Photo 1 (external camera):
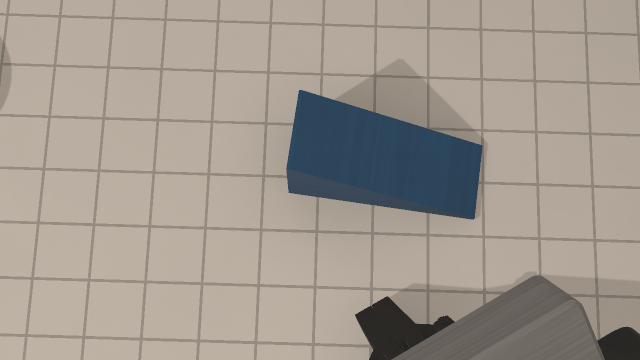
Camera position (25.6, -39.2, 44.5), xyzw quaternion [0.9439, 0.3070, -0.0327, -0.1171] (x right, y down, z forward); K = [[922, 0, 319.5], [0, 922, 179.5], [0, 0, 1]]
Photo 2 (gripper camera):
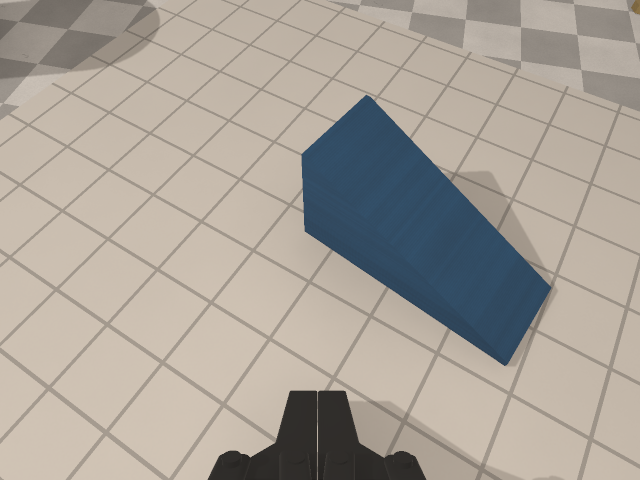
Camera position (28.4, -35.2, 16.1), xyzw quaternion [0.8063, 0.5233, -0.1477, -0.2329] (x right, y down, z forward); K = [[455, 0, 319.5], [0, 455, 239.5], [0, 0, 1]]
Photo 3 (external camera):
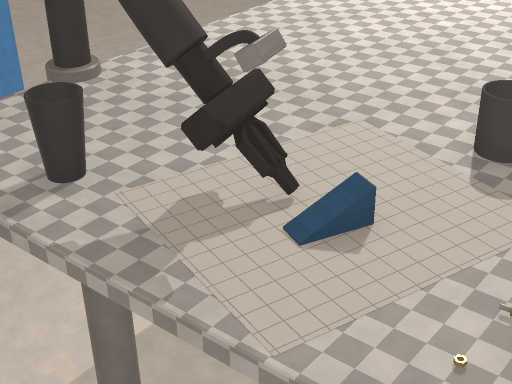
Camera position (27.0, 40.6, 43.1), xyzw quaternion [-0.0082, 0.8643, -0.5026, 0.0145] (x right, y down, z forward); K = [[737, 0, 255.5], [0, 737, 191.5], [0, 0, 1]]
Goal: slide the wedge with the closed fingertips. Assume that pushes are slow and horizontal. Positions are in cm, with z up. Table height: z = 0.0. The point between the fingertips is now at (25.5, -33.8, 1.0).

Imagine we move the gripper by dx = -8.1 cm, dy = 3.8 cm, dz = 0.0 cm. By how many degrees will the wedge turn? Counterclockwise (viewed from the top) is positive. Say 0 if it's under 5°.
-26
